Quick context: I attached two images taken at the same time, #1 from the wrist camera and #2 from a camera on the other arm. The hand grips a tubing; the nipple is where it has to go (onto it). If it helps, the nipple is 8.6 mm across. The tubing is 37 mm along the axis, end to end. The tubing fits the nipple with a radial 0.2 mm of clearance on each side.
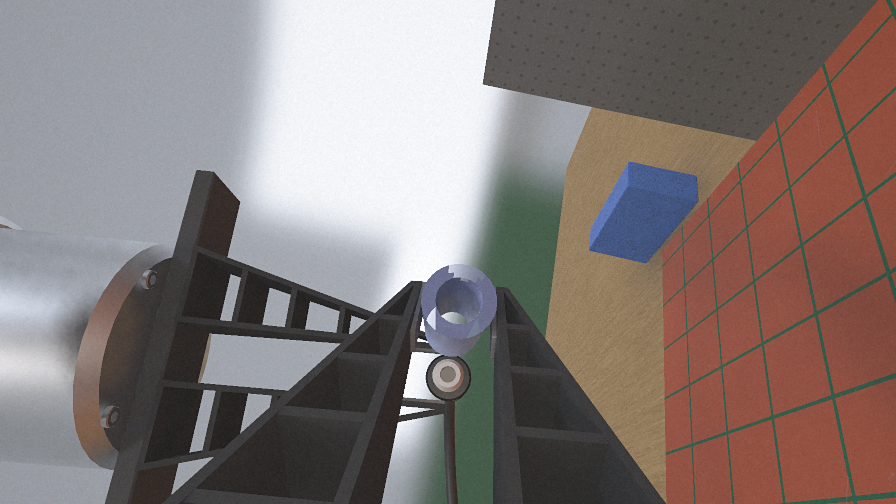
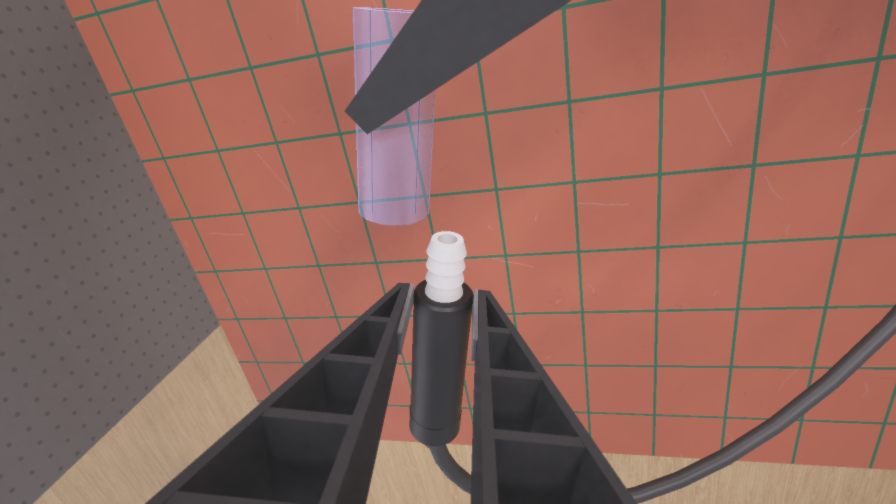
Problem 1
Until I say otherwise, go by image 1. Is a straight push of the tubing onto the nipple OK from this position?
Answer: No. Tilt the tubing's back end 2 deg left, pivoting on its leading end. Shift the tubing 1.2 mm left and 11.3 mm down in the image. Then push it straight on.

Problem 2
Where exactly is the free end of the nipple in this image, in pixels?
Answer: (447, 374)

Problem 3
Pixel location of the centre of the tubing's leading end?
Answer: (452, 328)

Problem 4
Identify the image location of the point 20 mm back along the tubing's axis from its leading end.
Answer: (455, 315)

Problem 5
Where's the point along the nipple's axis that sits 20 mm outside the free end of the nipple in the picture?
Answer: (447, 369)

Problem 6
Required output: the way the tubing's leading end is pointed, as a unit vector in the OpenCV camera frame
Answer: [-0.03, 0.30, 0.95]

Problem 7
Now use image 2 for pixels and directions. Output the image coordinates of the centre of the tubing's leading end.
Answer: (394, 211)

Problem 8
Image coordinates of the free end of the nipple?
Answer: (447, 238)

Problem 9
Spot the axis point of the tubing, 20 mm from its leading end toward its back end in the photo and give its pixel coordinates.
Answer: (395, 112)

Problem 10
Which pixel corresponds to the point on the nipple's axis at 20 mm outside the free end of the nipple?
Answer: (454, 146)

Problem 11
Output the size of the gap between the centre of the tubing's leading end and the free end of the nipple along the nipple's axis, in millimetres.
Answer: 5.2 mm

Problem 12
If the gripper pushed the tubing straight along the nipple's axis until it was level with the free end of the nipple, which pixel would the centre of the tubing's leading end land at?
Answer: (394, 233)

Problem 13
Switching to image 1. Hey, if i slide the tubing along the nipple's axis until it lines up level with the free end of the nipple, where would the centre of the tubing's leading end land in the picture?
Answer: (452, 331)

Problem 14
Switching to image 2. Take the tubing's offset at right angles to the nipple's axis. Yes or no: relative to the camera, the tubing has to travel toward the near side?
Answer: Yes

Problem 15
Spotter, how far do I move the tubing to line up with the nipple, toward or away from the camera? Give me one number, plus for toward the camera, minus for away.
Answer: +1.4 mm

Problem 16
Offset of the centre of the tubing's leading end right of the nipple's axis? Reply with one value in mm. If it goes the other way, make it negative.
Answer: -11.3

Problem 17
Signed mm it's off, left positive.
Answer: 11.3 mm
